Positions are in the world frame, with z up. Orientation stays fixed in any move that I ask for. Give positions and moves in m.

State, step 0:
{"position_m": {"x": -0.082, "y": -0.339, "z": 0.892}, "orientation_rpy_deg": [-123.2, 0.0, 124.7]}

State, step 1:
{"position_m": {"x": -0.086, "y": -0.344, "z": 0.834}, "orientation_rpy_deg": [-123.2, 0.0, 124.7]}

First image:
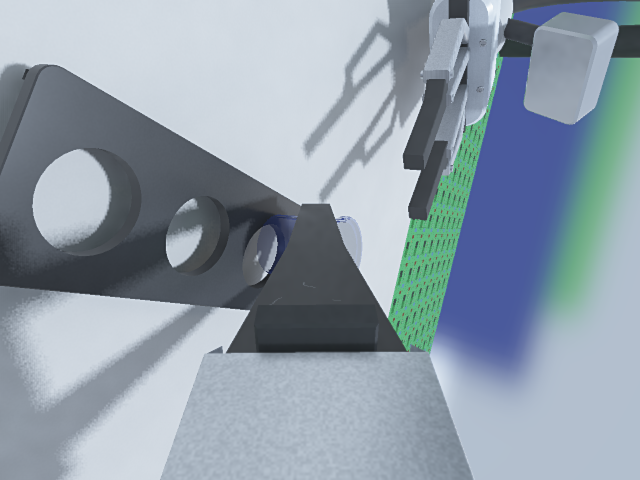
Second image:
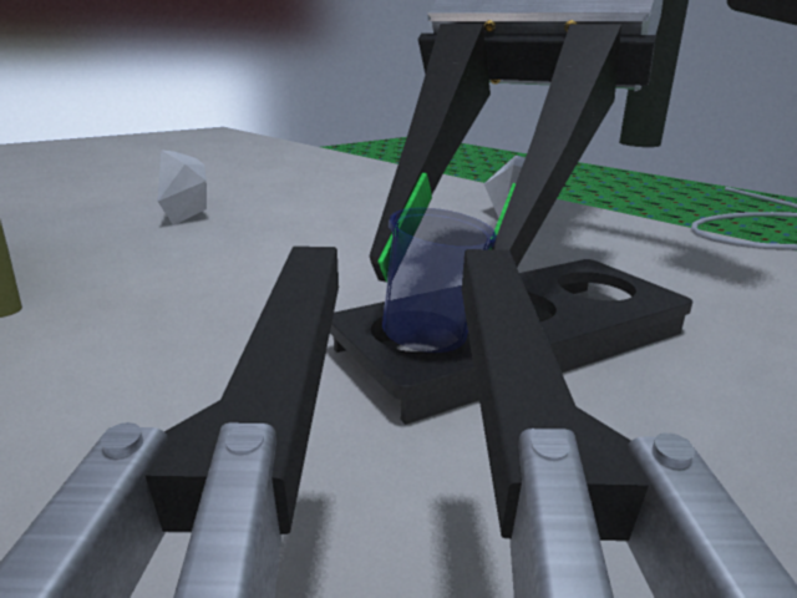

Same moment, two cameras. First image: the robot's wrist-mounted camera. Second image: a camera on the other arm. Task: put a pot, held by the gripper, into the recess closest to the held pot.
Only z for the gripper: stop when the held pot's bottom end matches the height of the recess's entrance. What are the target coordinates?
{"x": -0.086, "y": -0.344, "z": 0.830}
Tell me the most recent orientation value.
[-123.2, 0.0, 124.7]
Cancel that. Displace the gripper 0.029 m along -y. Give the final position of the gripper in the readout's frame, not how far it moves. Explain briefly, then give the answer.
Now at {"x": -0.086, "y": -0.344, "z": 0.834}
Move by {"x": 0.000, "y": -0.029, "z": 0.000}
x: -0.086 + 0.000 = -0.086
y: -0.344 - 0.029 = -0.373
z: 0.834 + 0.000 = 0.834
Answer: {"x": -0.086, "y": -0.373, "z": 0.834}
